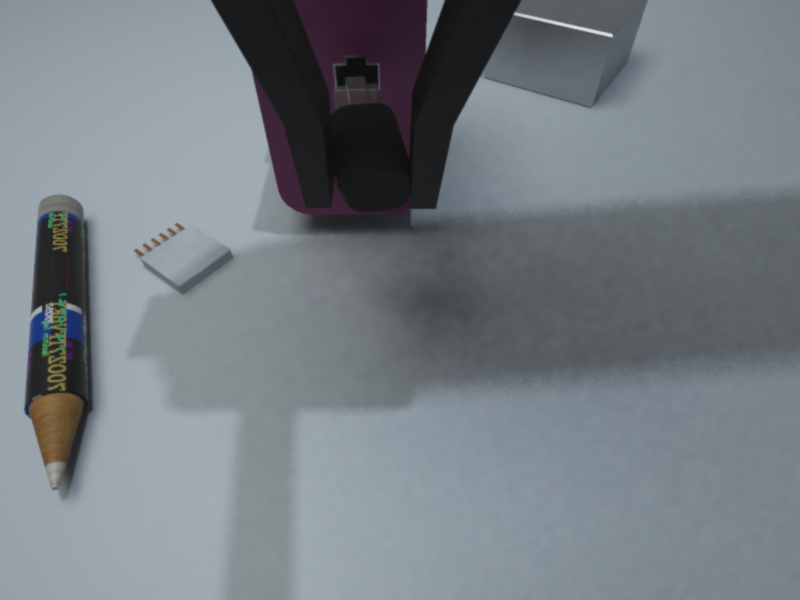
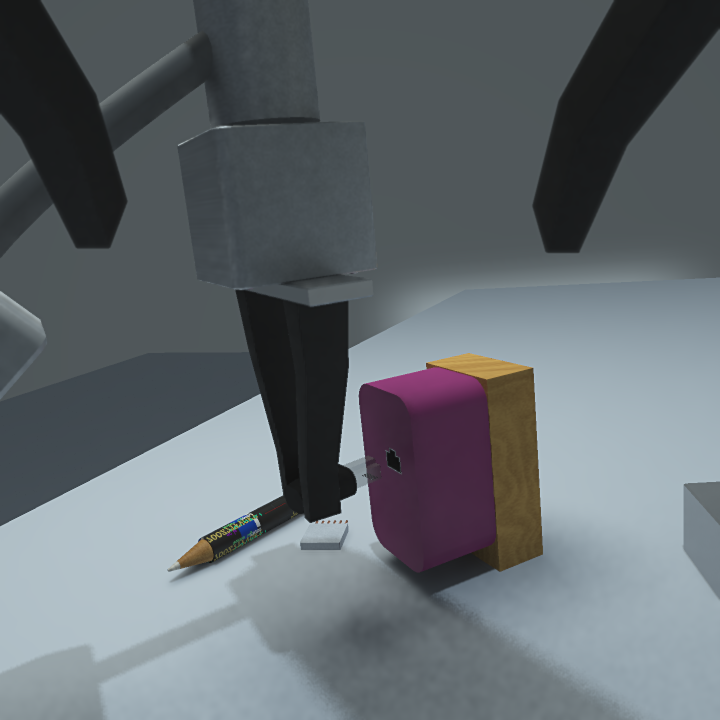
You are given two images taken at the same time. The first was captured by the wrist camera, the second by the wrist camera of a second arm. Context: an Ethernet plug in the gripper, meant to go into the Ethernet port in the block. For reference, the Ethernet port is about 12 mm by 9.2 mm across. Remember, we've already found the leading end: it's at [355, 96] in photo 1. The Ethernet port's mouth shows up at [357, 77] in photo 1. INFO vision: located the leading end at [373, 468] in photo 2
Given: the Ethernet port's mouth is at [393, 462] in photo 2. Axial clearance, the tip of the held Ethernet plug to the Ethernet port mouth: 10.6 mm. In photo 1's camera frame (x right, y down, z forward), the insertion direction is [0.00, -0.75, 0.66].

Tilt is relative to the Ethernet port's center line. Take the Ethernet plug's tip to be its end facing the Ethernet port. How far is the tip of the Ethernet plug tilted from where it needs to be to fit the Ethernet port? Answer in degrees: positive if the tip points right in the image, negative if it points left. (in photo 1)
-9.4°
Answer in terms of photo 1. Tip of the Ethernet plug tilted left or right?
Left
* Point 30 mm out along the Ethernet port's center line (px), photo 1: [351, 135]
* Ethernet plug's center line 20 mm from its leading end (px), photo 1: [364, 136]
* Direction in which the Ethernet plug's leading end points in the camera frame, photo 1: [-0.17, -0.75, 0.64]
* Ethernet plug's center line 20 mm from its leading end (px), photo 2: [336, 482]
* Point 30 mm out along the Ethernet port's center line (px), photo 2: [334, 479]
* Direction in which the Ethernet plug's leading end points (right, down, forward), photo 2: [0.80, -0.22, 0.56]
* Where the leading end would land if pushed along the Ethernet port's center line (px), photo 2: [393, 462]
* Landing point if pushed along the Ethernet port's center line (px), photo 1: [357, 77]
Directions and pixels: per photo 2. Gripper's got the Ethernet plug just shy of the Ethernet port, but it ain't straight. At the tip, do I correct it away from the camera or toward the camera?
Toward
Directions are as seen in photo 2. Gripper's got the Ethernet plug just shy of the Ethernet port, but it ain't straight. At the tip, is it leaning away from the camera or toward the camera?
Away
